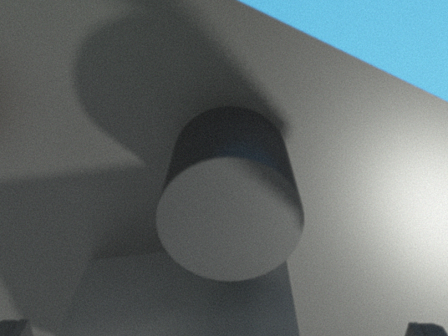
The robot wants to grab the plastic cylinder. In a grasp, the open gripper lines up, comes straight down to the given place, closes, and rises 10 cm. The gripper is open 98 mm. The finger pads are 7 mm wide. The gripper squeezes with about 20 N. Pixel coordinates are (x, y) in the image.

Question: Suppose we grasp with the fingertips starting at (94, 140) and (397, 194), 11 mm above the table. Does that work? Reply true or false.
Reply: true
